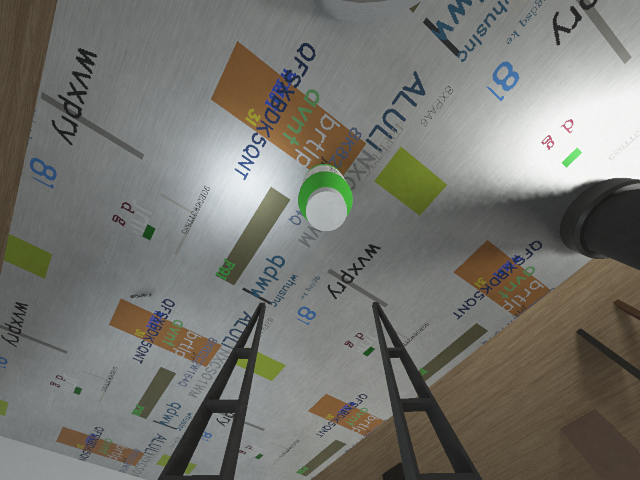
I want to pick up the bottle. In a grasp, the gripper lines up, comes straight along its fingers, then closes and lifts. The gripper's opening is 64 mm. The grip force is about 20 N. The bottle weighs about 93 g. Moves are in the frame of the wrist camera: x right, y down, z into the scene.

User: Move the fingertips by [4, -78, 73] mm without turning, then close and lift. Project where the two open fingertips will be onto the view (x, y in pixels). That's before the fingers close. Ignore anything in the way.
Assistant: [288, 196] and [358, 195]

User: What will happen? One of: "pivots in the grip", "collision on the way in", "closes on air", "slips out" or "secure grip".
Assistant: secure grip
